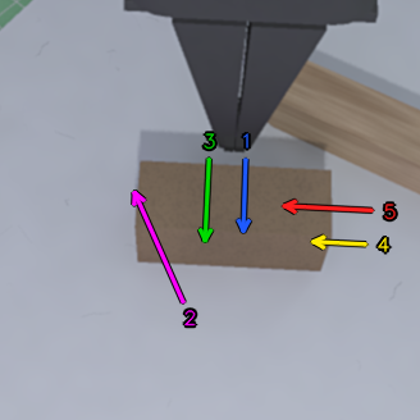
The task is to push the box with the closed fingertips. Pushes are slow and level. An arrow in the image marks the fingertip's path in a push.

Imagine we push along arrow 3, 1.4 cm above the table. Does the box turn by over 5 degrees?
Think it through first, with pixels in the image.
The push goes from (209, 159) to (205, 240).
In the image, it goes mostly down.
The center of mass is at (232, 217). Projected to the push's height, it's at (231, 222).
The push's line passes left of the center of mass.
Pushing down, left of the center of mass, turns it counterclockwise.
Answer: Yes
